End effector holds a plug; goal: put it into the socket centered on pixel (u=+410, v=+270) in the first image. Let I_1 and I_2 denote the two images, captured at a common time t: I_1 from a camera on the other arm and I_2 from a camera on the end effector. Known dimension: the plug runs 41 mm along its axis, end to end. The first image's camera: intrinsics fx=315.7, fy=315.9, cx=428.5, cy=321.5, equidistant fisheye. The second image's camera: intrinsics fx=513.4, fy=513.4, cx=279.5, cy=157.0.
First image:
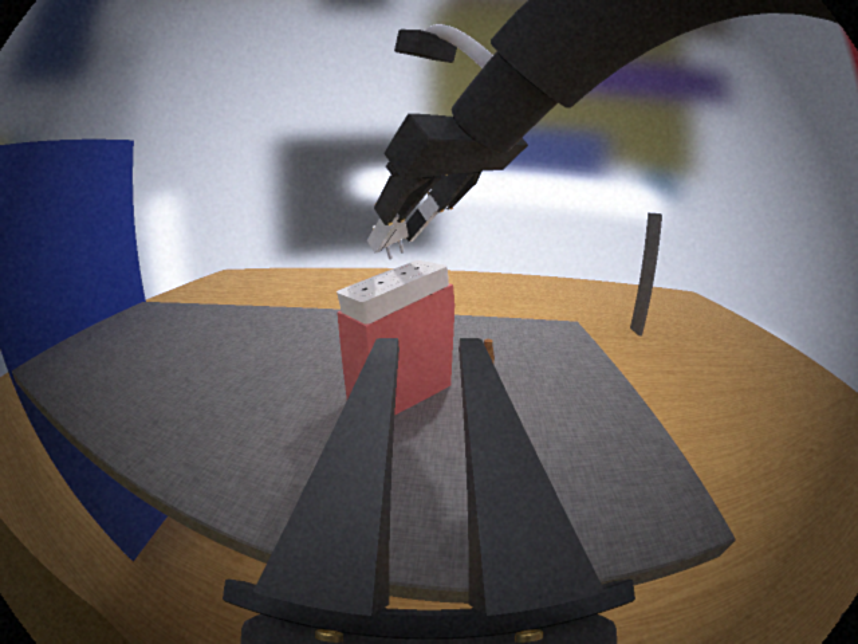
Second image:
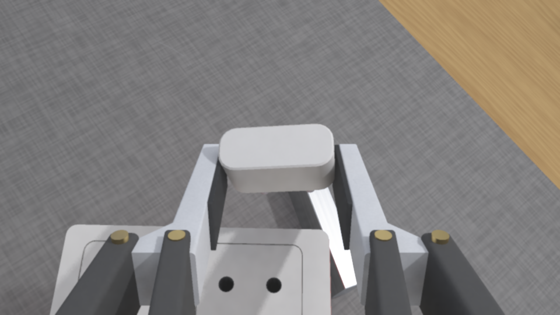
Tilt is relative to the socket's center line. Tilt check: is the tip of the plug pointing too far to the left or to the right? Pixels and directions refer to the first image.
right

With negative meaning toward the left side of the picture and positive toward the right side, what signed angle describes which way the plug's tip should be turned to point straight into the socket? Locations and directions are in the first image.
-5°

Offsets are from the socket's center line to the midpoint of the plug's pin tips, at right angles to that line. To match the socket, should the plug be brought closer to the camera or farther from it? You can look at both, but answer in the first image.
Closer

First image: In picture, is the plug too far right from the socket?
No

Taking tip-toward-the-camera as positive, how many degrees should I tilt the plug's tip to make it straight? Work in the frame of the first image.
4 degrees

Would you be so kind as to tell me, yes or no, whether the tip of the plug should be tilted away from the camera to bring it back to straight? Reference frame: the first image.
No

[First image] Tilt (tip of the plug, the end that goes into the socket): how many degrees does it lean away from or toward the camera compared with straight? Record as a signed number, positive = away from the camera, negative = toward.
4°
